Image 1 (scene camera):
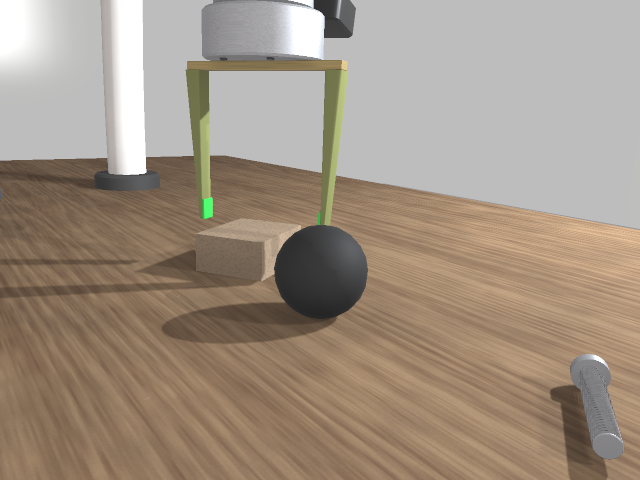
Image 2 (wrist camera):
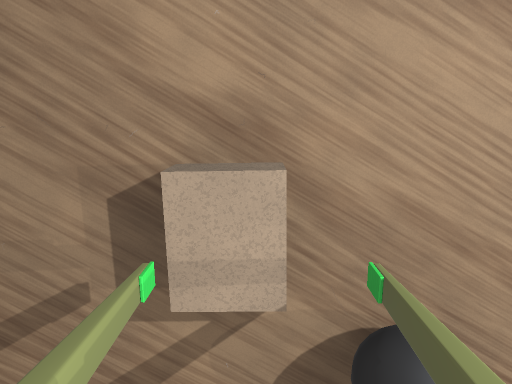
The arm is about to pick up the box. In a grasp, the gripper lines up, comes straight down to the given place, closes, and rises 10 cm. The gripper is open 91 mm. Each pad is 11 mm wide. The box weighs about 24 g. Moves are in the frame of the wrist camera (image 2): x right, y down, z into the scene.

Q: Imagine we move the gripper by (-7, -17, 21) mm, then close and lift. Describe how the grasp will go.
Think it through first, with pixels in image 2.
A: Open fingertips: (152, 228) and (339, 228)
Their height above the table: 11 mm
Way in: clear.
The fingers overlap it by 17 mm from their tips.
Width at the pads: 53 mm
Once gripped, the pads press on it head-on.
Weight: about 24 g
Center of mass: (228, 234), 2 mm horizontally from the middle of where it's gripped
The pads can hold that.
Answer: It's held firmly, and lifts cleanly.
